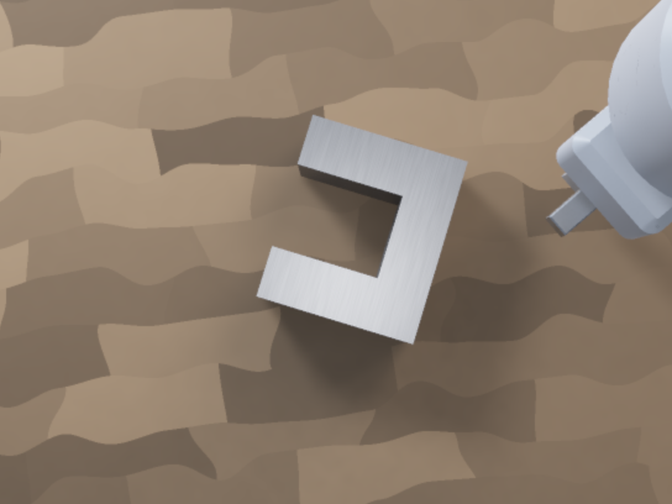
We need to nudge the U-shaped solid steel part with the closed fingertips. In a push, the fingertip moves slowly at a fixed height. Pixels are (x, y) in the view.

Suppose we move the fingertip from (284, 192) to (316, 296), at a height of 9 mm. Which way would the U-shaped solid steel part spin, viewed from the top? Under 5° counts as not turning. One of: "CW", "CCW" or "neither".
CCW
